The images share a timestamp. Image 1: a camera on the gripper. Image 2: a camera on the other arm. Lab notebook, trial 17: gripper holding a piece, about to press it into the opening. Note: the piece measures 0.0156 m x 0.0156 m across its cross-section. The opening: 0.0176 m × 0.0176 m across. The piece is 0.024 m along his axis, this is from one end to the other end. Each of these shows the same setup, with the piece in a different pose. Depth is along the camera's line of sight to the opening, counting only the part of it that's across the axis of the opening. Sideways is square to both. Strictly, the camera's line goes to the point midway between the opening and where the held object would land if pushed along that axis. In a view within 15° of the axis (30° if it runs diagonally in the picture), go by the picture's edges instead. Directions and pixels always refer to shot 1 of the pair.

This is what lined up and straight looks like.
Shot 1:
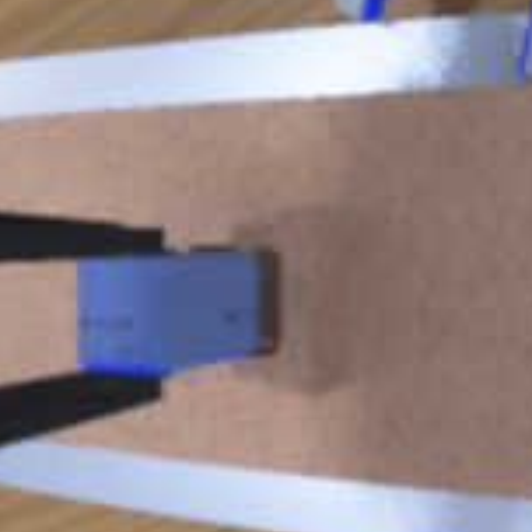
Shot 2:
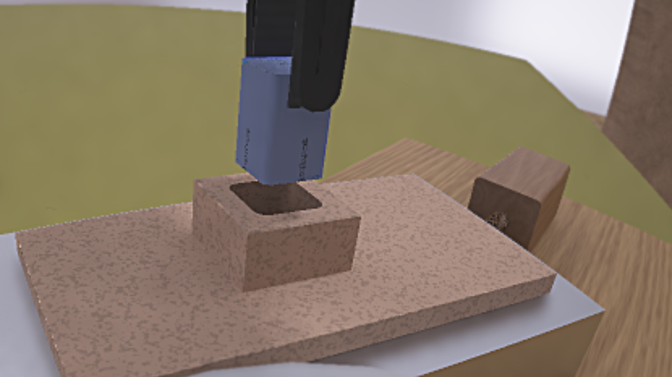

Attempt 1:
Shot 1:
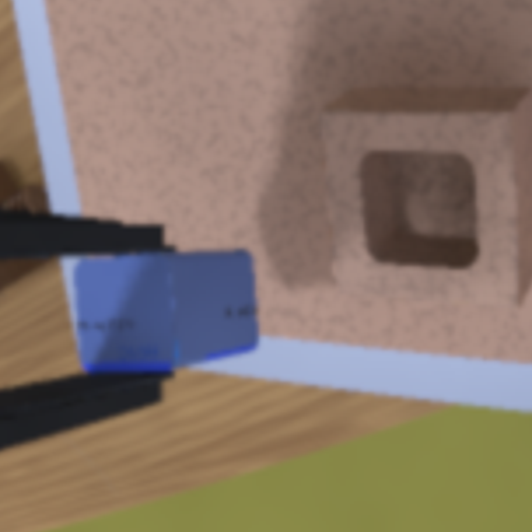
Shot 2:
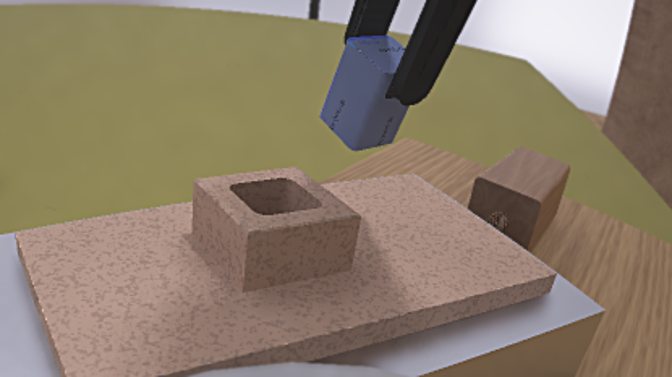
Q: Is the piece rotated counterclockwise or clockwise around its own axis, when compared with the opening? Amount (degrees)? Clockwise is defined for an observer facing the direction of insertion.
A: counterclockwise, 8°
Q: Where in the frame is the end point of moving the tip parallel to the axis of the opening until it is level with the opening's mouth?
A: (241, 277)
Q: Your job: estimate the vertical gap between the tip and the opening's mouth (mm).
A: 10 mm

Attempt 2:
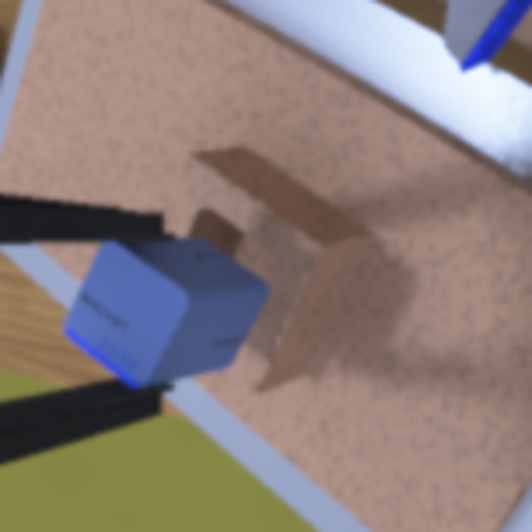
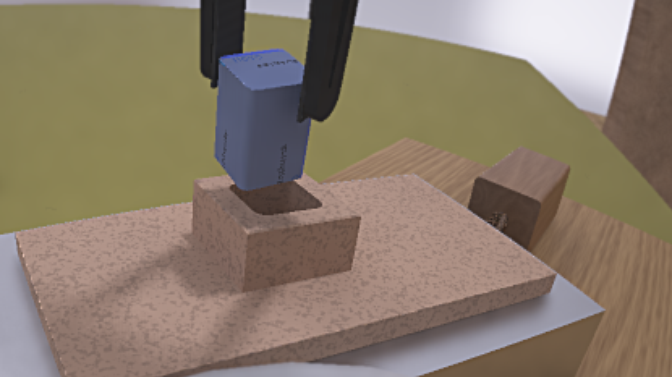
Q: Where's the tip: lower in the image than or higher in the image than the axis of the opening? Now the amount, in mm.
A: lower, 4 mm
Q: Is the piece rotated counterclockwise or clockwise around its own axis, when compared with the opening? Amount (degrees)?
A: counterclockwise, 1°
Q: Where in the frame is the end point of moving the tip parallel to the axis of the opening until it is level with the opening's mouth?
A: (244, 293)
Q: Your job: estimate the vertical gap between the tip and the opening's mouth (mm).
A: 8 mm
